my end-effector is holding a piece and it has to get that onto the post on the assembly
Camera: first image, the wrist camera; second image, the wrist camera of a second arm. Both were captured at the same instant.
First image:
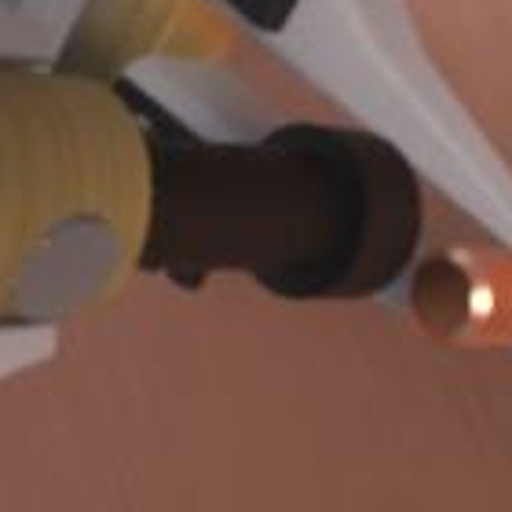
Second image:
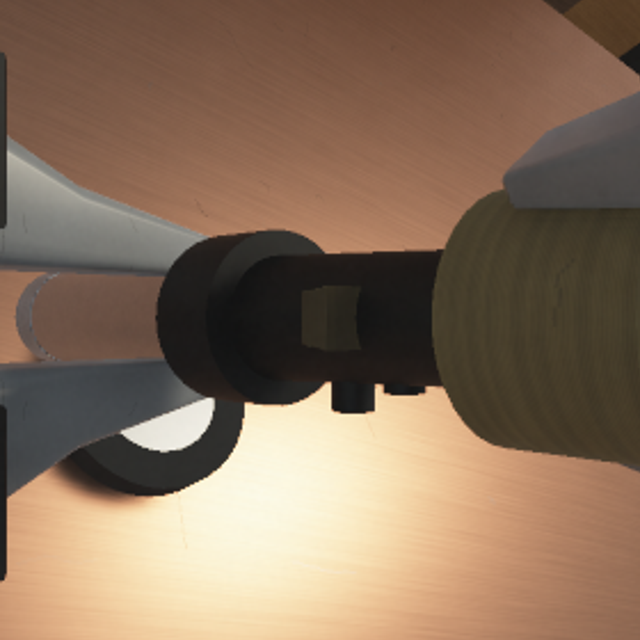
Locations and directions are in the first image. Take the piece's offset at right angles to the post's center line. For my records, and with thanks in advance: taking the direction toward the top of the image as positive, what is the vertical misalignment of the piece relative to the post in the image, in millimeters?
+9.0 mm
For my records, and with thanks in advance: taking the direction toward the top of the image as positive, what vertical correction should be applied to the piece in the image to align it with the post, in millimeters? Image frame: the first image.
-9.0 mm
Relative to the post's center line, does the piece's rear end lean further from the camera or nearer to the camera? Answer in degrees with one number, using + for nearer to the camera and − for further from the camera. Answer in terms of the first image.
0.0
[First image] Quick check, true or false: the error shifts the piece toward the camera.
False
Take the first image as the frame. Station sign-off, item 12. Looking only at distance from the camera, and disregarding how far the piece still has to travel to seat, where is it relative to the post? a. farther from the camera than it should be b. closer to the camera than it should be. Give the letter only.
a
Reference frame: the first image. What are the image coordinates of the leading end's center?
(354, 214)
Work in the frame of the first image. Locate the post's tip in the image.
(440, 296)
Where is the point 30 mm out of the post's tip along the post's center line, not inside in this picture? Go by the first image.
(259, 299)
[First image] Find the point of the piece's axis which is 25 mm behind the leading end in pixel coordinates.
(203, 205)
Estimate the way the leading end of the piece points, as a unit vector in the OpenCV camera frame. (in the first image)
[0.62, 0.03, 0.79]
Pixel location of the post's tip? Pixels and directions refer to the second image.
(326, 317)
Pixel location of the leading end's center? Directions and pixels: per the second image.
(229, 317)
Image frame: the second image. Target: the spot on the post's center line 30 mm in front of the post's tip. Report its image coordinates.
(508, 317)
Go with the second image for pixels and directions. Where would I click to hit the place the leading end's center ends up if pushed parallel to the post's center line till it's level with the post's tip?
(228, 317)
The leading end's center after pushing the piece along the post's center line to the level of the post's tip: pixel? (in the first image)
(355, 214)
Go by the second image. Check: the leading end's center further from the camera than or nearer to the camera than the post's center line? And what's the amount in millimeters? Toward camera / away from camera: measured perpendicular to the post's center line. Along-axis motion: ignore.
15.1 mm nearer
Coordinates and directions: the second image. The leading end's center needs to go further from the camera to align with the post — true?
yes
